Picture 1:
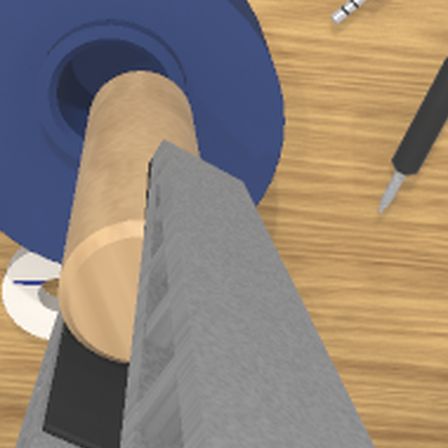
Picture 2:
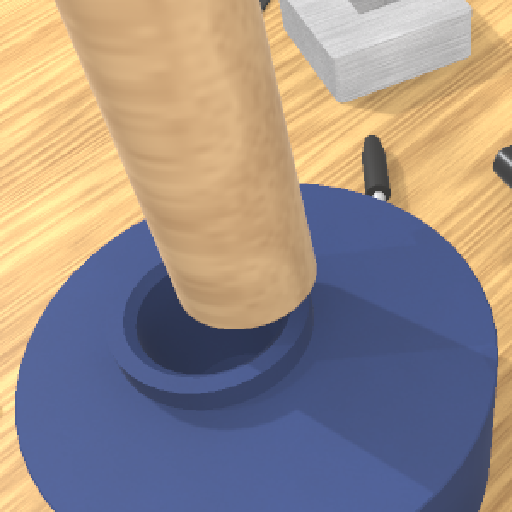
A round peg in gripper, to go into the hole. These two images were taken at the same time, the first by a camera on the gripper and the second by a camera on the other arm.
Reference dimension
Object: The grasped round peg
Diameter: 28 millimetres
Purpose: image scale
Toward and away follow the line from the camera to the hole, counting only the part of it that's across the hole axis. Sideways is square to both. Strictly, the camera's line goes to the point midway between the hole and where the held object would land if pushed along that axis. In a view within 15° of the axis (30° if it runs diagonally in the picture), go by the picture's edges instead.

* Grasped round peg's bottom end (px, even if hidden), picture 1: (140, 118)
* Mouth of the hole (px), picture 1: (111, 99)
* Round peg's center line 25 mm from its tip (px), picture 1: (140, 151)
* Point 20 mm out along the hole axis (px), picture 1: (105, 127)
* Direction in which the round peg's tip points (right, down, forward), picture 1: [-0.05, -0.37, 0.93]
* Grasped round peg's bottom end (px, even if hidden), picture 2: (249, 283)
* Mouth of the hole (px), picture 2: (207, 307)
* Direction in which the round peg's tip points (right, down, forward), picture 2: [0.08, 0.59, 0.80]
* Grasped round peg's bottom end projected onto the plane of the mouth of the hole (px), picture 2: (251, 292)
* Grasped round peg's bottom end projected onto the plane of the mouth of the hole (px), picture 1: (141, 115)

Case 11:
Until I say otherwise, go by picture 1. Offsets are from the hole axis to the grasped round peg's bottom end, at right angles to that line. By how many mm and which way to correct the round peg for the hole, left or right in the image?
9 mm left

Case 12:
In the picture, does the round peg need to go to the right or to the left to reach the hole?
It needs to go to the left.

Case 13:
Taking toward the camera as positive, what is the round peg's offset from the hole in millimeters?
-3 mm

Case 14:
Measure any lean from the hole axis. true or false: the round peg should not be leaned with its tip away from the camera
true

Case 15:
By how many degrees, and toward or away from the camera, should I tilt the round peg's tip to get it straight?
4 degrees, toward the camera.
